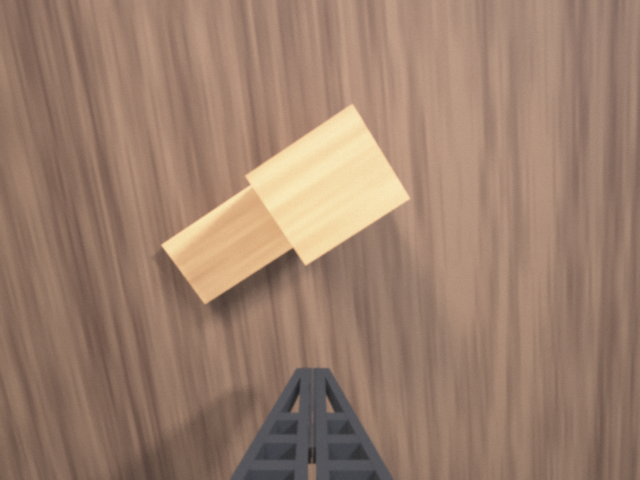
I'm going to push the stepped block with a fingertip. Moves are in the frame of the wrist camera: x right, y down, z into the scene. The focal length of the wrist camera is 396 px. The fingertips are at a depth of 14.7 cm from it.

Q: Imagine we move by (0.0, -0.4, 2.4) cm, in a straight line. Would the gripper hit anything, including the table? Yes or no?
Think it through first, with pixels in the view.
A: Path of the gripper's tip: (312, 374) to (313, 346)
Height above the table: 4.1 cm to 1.7 cm
Nothing is in the way.
Answer: No

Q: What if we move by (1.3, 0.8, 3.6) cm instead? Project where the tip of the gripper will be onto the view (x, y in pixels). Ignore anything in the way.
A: (343, 365)
